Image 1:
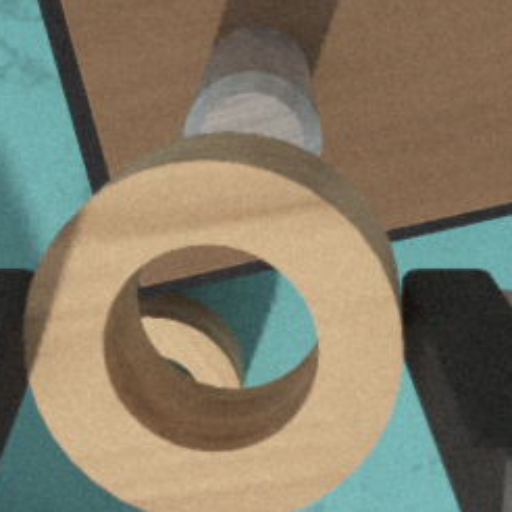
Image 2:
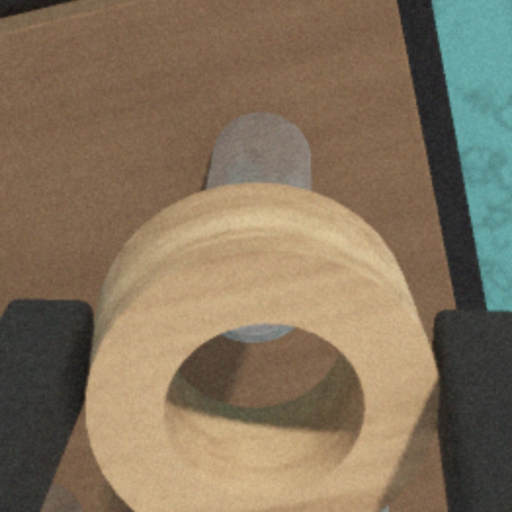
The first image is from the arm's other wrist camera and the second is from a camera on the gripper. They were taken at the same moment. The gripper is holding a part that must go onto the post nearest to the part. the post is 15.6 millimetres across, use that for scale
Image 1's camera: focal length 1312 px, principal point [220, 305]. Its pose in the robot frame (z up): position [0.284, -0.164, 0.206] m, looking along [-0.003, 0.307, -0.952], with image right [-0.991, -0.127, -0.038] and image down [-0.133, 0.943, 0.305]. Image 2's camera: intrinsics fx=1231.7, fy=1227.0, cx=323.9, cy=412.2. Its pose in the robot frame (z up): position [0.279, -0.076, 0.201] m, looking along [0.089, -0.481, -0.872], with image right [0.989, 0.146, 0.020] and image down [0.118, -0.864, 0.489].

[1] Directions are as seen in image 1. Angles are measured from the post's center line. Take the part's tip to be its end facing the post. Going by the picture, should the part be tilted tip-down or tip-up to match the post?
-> tip-up

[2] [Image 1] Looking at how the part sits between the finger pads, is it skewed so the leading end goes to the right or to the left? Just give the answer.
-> right

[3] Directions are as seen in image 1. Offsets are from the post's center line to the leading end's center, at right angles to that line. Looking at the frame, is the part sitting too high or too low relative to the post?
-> Too low

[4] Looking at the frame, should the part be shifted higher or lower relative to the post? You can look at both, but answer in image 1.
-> Higher

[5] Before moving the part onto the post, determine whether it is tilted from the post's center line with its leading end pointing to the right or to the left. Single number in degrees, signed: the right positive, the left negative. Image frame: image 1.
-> 4.6

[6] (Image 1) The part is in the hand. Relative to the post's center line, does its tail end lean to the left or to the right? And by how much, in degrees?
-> left, 4.6°
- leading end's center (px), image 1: [231, 298]
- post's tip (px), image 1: [251, 145]
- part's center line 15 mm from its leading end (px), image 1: [210, 348]
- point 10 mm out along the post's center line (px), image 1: [250, 163]
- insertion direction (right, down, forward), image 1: [0.04, -0.30, 0.95]
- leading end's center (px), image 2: [255, 330]
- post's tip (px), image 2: [251, 292]
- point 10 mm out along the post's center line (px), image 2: [248, 327]
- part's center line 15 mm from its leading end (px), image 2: [264, 409]
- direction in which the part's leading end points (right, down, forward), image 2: [-0.10, -0.51, 0.85]
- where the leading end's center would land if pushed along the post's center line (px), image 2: [262, 225]
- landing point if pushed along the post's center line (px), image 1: [239, 220]

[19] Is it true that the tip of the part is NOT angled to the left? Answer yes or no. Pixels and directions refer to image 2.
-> no

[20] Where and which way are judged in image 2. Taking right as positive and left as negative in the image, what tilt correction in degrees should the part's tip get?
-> 4.8°

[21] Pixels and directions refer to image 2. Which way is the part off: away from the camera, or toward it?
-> toward

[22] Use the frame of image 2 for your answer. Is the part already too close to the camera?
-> Yes
